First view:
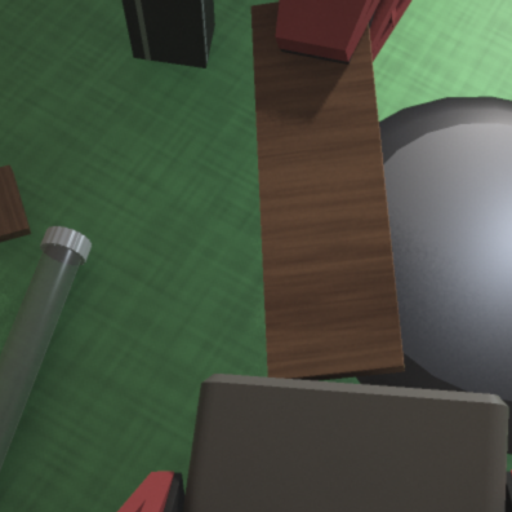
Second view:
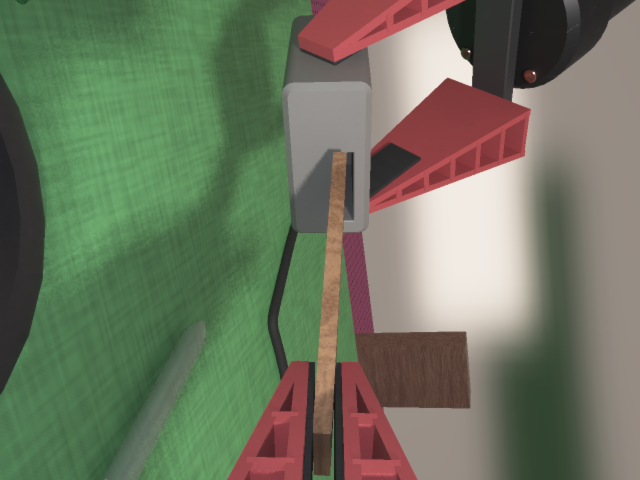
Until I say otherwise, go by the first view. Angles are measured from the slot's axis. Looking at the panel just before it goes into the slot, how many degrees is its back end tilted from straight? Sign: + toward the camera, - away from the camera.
-4°
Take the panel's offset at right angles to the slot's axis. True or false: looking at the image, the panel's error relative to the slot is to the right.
True
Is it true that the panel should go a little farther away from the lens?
No
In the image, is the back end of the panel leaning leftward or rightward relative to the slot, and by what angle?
Leftward, 10°
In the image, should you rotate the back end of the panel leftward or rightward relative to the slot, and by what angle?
Rightward, 10°
